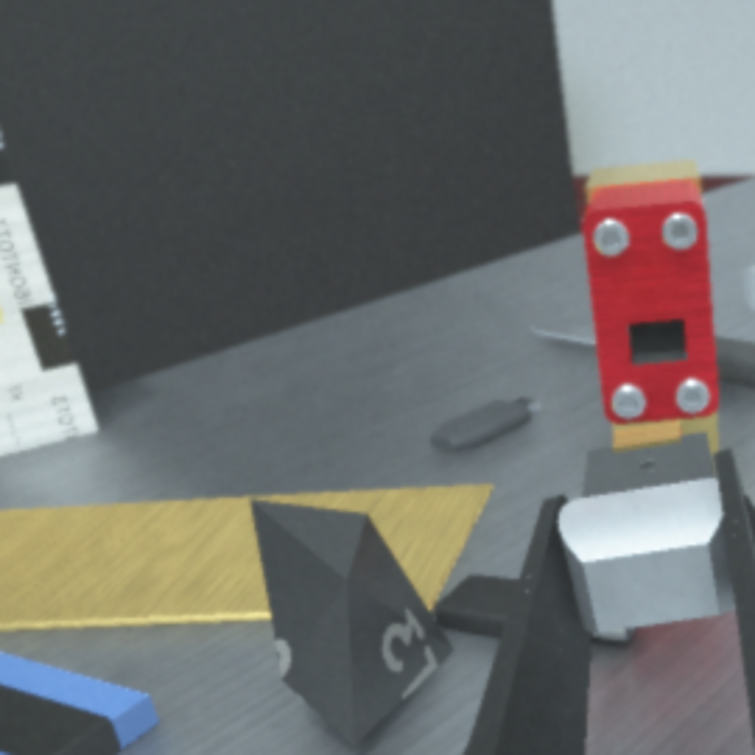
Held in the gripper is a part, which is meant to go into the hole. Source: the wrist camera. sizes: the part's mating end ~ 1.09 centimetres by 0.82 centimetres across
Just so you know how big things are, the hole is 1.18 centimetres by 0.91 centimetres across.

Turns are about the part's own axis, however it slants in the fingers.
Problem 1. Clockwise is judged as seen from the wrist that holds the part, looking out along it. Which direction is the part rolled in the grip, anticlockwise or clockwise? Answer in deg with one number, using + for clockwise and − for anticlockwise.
+7
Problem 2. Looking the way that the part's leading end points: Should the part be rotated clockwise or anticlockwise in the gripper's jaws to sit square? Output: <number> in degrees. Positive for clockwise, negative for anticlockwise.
-7
